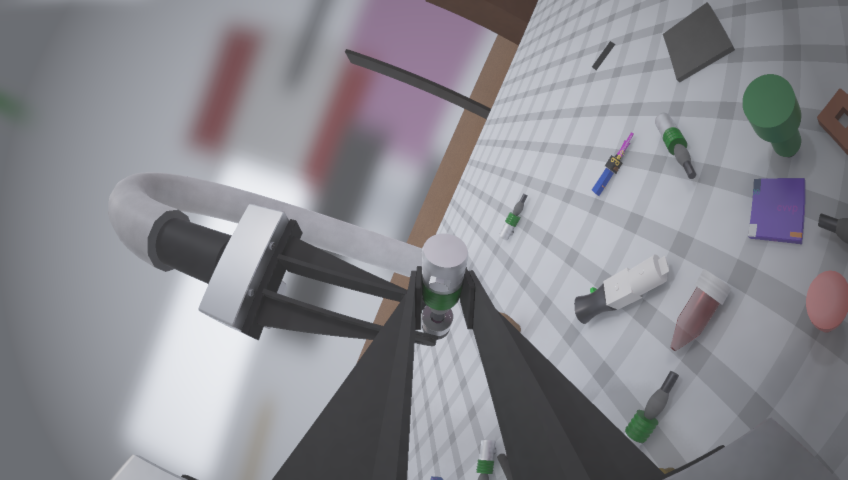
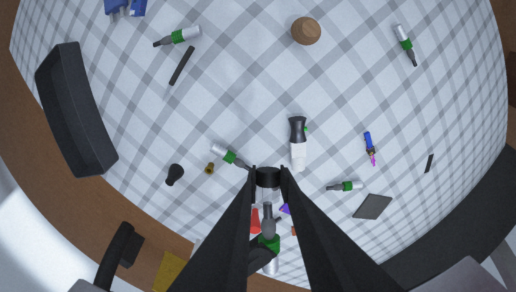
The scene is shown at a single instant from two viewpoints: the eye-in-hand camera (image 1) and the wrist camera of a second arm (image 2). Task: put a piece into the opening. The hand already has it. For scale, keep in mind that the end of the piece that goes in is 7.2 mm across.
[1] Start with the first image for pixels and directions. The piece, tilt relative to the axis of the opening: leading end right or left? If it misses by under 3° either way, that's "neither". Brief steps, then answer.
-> Leading end at (438,315)
50 mm back along its center line: (442,274)
If it were straight, that would be at (443,281)
The difference has a component of 1.4 px left
At about 2.47 px/mm, that's 1.4 / 2.47 = 0.6 mm
Its rear end leans asin(0.6 / 50) = 1° that way, so its leading end points right
Answer: neither
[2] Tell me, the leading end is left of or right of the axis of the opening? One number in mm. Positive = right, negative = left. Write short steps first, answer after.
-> Leading end at (438,315), opening at (437,316)
Gap along the axis ≈ 2.7 mm
Pushed straight in, it lands at (438,316)
Its miss has a component of 0.5 px right
Scale that way ≈ 1.79 px/mm
Offset = 0.5 / 1.79 = 0.3 mm
Answer: +0.3
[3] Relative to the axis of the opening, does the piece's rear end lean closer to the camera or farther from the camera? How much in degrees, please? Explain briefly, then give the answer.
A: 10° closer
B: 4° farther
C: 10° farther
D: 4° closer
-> If it were straight, the piece would be seen about 16° from end-on
It's seen about 20° from end-on
Its rear end leans 20 - 16 = 4° farther from the camera, so its leading end points closer to the camera
Answer: B
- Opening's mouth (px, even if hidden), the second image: (267,199)
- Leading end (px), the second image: (267,203)
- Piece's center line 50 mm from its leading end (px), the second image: (269,254)
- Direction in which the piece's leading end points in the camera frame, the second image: [-0.06, -0.99, -0.11]
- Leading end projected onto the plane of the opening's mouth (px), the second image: (267,199)
